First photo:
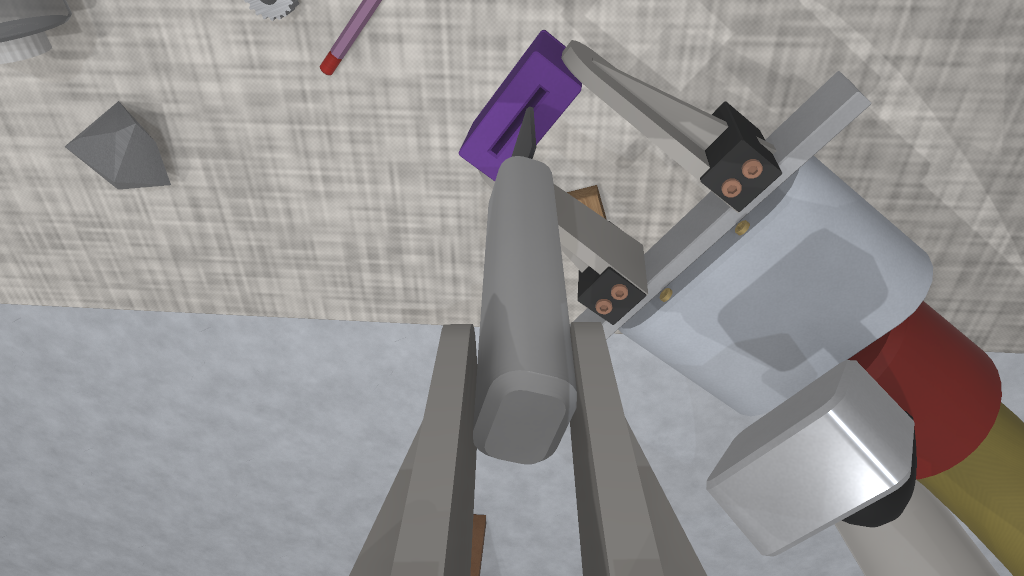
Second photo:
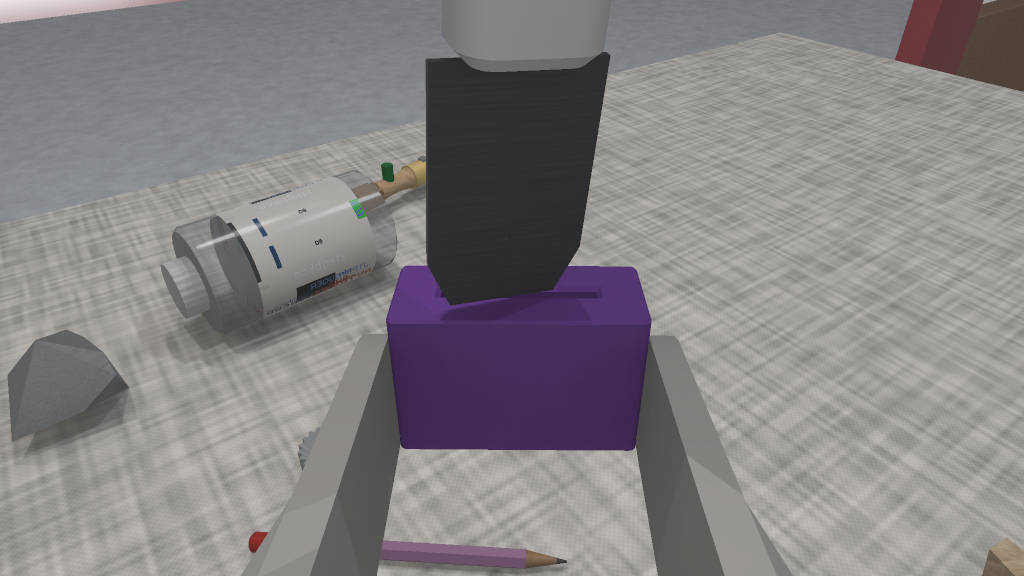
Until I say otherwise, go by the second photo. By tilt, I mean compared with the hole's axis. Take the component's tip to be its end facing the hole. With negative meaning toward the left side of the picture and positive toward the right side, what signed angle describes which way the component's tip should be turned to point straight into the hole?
+4.3°
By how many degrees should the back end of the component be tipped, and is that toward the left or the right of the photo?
4.3°, toward the left.
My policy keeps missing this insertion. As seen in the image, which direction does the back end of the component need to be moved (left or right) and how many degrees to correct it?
Left, 4.3 degrees
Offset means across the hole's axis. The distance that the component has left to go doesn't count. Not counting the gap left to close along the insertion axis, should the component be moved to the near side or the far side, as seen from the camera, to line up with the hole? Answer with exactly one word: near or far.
far
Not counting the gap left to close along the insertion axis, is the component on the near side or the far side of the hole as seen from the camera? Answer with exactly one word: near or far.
near
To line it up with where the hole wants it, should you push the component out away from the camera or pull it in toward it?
Push out
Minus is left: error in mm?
-2.6 mm
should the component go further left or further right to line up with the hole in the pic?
further right
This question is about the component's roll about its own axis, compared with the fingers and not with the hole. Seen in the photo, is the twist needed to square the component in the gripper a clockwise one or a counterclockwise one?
It's a counterclockwise twist.
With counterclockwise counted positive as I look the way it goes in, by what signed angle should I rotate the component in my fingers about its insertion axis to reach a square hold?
17.8°
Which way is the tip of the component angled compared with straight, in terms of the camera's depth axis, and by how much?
Away from the camera, 5.5°
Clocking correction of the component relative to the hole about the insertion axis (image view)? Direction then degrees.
CW 19.9 deg
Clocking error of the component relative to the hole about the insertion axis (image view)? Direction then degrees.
CCW 19.9 deg
